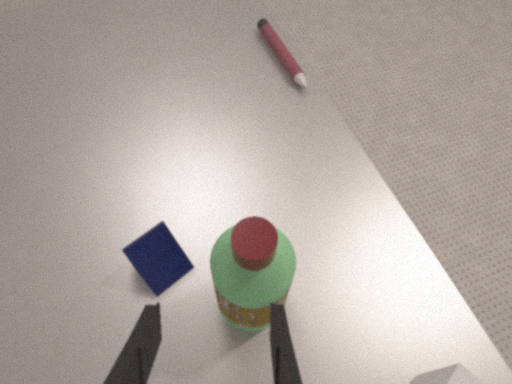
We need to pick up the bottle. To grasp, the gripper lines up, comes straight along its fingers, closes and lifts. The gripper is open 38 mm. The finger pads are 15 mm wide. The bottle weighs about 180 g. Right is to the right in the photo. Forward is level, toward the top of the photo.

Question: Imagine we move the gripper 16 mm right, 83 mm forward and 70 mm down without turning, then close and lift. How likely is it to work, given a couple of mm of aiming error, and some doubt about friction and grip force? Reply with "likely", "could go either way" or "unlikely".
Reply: unlikely

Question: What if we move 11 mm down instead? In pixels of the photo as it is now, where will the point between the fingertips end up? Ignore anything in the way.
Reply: (217, 327)

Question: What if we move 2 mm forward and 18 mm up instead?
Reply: (212, 301)

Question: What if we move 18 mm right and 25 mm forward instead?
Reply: (267, 253)
